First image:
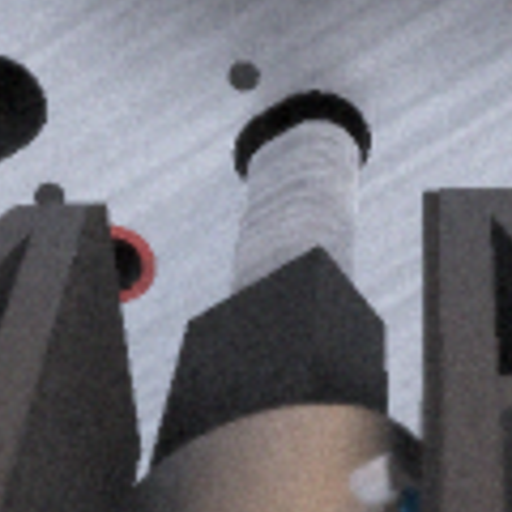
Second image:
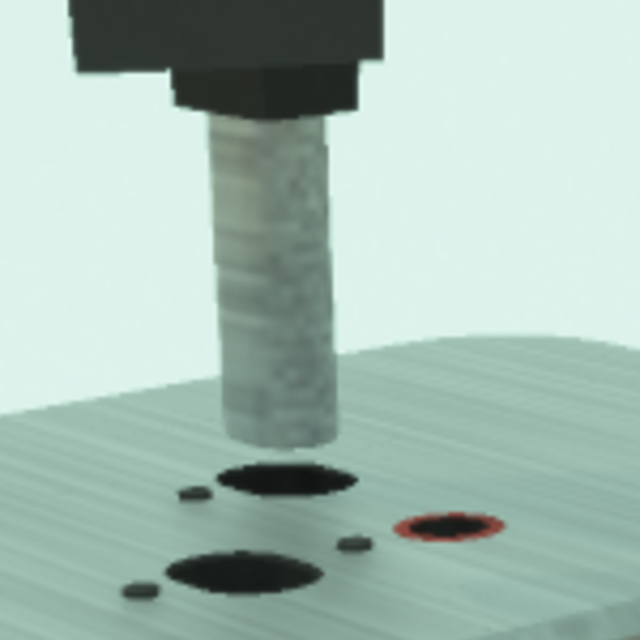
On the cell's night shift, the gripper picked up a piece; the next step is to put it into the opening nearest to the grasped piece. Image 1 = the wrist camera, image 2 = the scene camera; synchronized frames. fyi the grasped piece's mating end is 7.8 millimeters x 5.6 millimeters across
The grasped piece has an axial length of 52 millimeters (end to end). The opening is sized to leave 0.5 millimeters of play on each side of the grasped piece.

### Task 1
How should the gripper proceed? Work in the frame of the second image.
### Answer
It's lined up and straight, so guide it straight in.
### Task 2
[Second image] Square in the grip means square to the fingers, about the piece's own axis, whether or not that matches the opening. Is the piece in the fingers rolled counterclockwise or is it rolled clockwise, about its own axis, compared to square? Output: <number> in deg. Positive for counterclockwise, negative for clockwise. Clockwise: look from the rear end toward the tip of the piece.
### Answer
31.2
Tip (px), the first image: (304, 164)
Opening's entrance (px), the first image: (302, 148)
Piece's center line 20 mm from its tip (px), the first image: (284, 334)
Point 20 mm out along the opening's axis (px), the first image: (283, 310)
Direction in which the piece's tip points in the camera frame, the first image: [0.00, -0.54, 0.84]
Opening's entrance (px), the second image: (286, 479)
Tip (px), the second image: (281, 436)
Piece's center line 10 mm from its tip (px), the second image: (273, 264)
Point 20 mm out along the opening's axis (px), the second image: (266, 131)
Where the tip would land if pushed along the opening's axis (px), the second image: (283, 478)
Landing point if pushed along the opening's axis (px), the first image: (306, 146)
